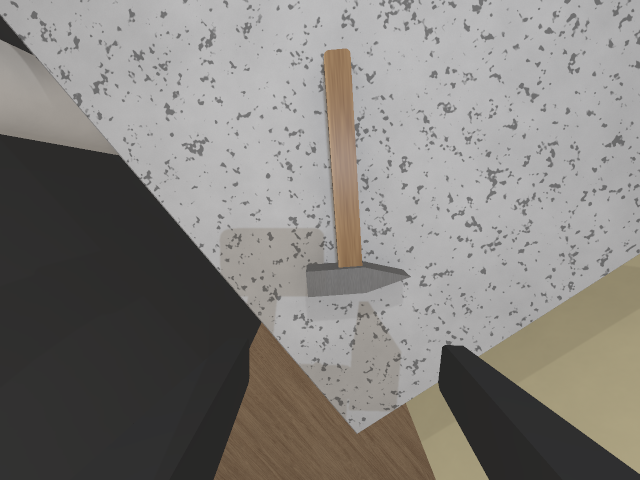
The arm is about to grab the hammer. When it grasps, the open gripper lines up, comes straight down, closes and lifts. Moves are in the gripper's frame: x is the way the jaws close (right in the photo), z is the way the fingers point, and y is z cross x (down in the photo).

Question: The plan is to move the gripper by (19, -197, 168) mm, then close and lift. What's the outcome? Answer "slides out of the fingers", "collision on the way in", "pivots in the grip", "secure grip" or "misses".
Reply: misses

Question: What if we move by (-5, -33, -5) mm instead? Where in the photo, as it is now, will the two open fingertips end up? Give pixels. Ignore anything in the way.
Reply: (229, 275) and (443, 281)

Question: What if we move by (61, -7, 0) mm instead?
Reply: (417, 347) and (611, 353)
